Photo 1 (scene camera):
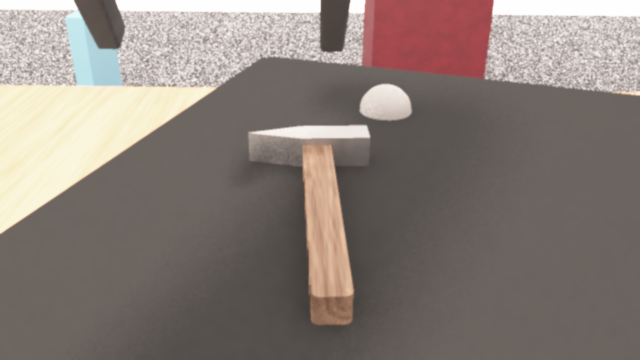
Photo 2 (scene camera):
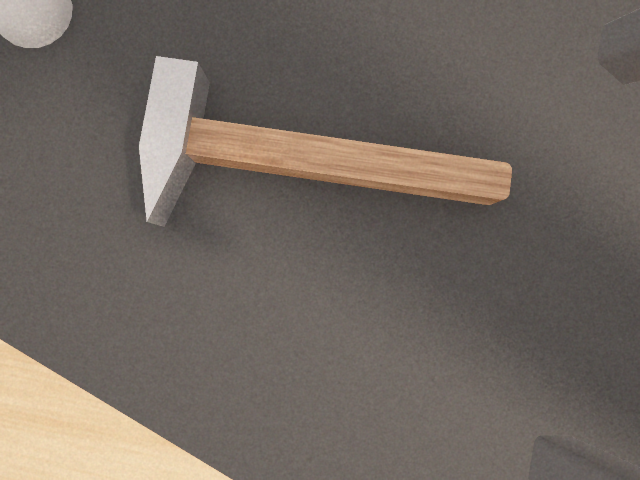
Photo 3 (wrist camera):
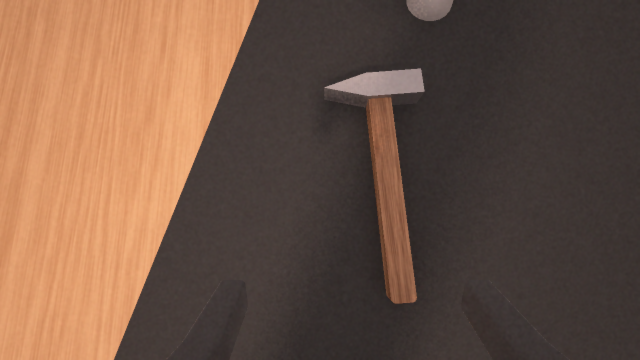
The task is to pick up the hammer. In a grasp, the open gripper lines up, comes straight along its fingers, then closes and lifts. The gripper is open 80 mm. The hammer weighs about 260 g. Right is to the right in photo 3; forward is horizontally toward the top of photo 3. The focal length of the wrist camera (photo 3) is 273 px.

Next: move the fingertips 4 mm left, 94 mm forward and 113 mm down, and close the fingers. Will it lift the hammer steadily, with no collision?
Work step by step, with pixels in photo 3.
Open fingertips: (286, 146) and (381, 145)
Their height above the table: 10 mm
Way in: a finger hits the hammer at (385, 156).
Answer: No.
